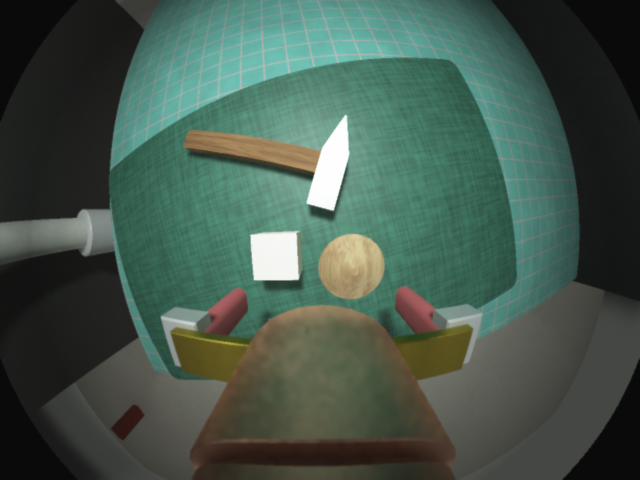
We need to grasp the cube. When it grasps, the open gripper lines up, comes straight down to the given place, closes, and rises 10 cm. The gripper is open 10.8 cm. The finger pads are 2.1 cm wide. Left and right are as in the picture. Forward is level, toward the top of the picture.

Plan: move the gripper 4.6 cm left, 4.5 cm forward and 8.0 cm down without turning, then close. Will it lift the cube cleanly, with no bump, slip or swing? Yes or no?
Yes
